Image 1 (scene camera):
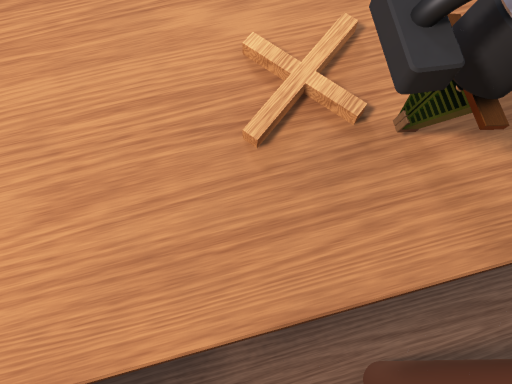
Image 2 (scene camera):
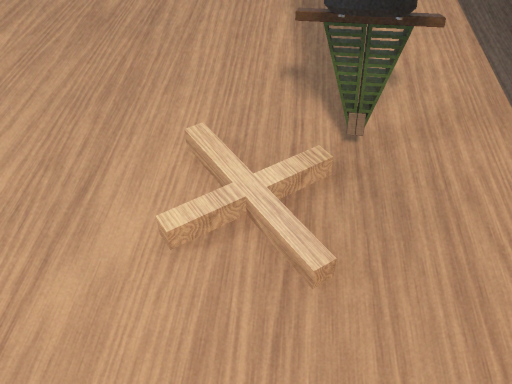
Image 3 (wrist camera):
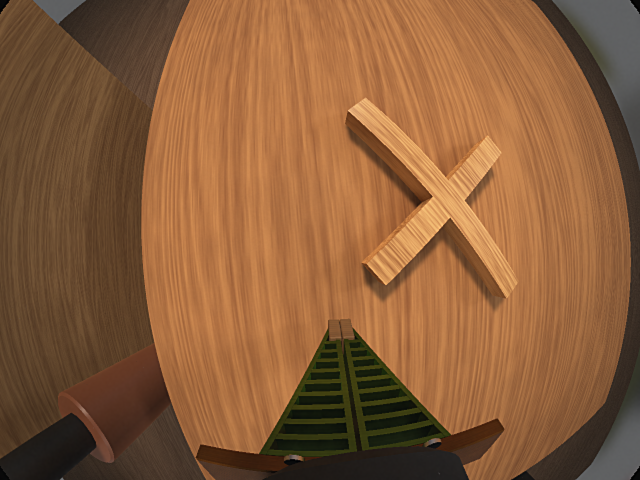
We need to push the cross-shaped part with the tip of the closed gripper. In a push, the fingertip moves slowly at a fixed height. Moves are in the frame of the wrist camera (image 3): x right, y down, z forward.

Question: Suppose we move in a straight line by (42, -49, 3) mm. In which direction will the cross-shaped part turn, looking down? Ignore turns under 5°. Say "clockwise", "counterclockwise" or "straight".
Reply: straight
